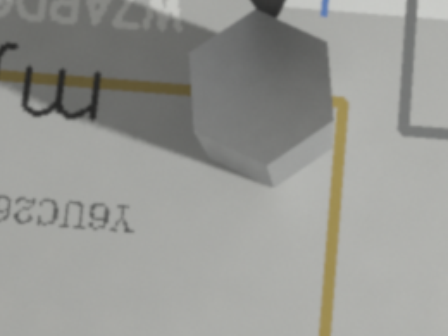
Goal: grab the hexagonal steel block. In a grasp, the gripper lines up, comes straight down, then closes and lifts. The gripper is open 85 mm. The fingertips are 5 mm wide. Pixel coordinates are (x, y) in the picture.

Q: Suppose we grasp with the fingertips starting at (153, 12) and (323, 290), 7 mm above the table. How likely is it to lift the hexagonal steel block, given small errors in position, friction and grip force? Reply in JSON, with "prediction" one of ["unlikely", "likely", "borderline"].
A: {"prediction": "borderline"}
